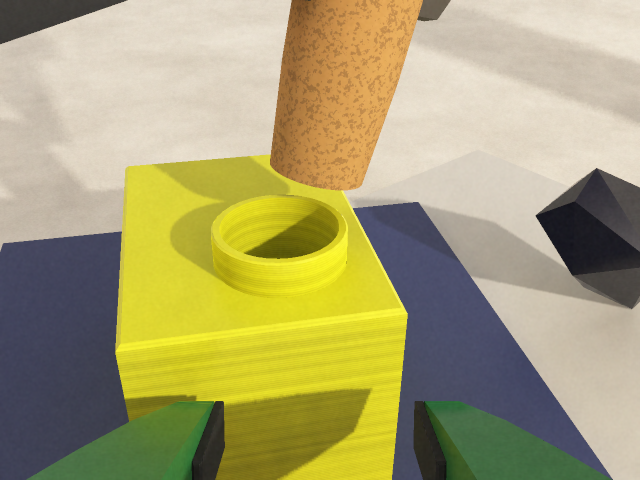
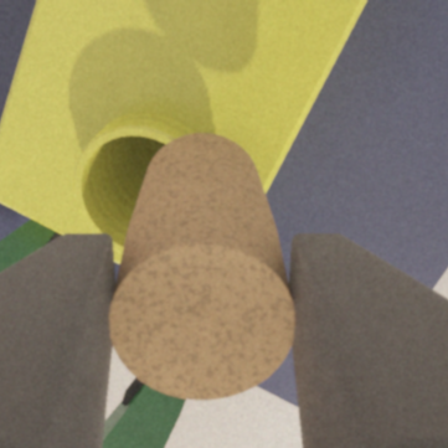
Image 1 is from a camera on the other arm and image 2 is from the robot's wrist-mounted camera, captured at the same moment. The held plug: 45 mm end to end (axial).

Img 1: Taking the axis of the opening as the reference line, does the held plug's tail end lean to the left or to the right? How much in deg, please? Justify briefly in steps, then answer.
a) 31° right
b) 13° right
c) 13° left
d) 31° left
Tip at [316, 171]
30 mm back along its center line: [349, 30]
If it were straight, that would be at [317, 30]
The difference has a component of 33.4 px to the right
At about 5.12 px/mm, that's 33.4 / 5.12 = 6.5 mm
Its tail end leans asin(6.5 / 30) = 13° that way, so its tip points to the left
Answer: b
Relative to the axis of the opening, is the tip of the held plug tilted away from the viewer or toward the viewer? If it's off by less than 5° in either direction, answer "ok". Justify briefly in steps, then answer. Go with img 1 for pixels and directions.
If it were straight, the held plug would be seen about 64° from end-on
It's seen about 73° from end-on
Its tail end leans 73 - 64 = 9° away from the viewer, so its tip points toward the viewer
Answer: Toward
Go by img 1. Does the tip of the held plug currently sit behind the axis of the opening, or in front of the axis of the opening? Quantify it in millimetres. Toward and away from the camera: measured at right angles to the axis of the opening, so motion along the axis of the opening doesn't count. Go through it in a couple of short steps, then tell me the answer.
Img 1: tip at [316, 171], opening at [279, 225]
Img 2: tip at [202, 187], opening at [141, 196]
Let g be the gap along the axis, d the offset away from img 1's camera, and s the offset to the right in img 1
s ≈ 7.9 mm
In img 1 it looks 11.4 mm out along the axis: 0.86 g + 0.51 d - 0.02 s = 11.4
In img 2 it looks -7.9 mm out along the axis: 0.52 g - 0.86 d - 0.02 s = -7.9
Solving: g = 6.0 mm, d = 12.6 mm
Answer: 12.6 mm behind
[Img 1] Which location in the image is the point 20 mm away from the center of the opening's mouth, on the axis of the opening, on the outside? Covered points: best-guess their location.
[276, 134]
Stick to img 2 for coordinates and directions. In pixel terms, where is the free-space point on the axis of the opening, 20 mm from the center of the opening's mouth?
[105, 244]
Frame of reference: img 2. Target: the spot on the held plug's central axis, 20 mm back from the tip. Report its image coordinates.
[202, 240]
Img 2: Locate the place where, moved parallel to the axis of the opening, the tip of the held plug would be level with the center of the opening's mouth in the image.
[210, 173]
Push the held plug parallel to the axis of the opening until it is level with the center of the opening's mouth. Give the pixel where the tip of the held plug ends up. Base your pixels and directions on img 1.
[316, 196]
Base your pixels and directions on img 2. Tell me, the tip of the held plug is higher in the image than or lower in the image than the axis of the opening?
Higher
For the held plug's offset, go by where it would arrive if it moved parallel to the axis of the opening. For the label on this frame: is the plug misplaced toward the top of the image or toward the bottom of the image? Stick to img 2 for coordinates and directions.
Top
